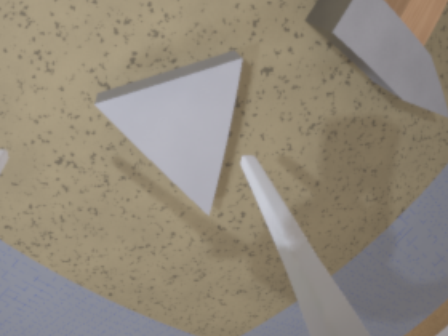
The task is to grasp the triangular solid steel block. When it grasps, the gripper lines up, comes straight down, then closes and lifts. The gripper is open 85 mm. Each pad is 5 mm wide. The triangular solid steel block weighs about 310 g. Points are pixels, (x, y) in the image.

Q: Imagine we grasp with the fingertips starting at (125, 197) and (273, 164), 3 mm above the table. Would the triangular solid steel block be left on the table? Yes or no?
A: Yes
